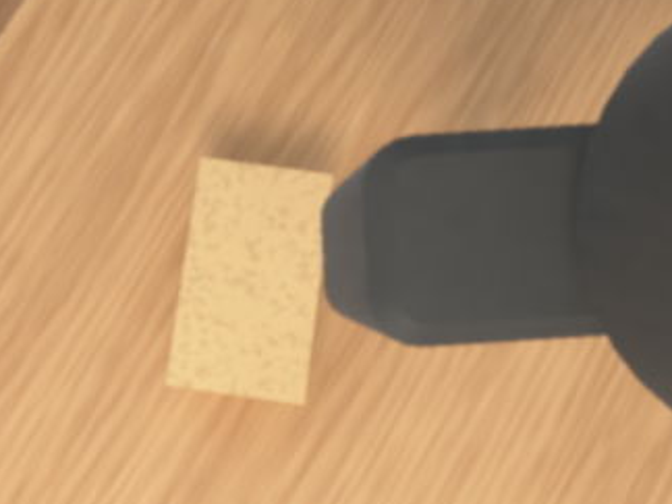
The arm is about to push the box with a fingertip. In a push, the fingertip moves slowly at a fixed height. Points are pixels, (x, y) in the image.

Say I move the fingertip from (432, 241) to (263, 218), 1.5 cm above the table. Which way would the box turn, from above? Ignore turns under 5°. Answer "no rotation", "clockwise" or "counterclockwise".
counterclockwise
